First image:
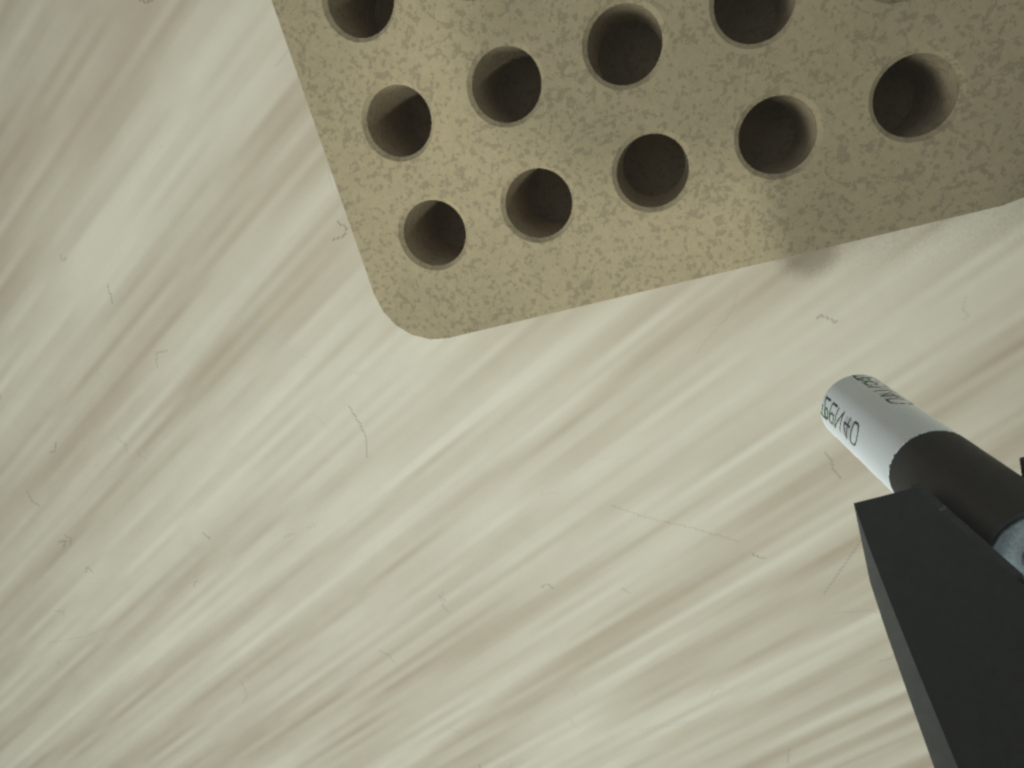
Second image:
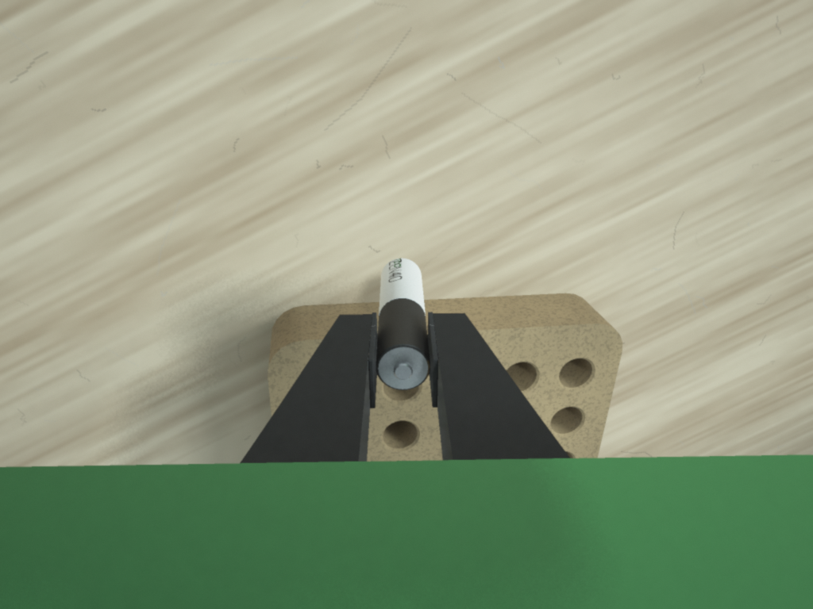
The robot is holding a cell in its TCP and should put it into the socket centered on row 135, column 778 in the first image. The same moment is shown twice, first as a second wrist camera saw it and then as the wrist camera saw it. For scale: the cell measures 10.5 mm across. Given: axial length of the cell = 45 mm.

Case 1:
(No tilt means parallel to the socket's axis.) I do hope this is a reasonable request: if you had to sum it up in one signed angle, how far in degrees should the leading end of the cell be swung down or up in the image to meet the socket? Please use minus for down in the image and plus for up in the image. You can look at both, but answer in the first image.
+3°

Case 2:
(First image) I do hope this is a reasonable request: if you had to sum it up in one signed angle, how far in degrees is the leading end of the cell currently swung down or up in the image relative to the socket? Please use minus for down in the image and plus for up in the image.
-3°

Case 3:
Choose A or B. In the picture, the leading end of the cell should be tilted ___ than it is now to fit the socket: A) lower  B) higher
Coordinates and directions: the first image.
B

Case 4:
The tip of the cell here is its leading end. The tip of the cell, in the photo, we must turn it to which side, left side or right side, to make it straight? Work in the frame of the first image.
right

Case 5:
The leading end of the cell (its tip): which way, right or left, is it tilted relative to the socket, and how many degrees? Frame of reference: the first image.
Left, 8°

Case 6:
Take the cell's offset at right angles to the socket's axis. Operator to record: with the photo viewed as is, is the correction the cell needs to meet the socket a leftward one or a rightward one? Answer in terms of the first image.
Leftward

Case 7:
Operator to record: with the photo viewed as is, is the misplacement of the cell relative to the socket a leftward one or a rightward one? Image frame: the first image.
Rightward

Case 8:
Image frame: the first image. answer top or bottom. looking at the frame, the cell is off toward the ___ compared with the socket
bottom

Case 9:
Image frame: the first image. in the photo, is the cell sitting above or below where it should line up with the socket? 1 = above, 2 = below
2
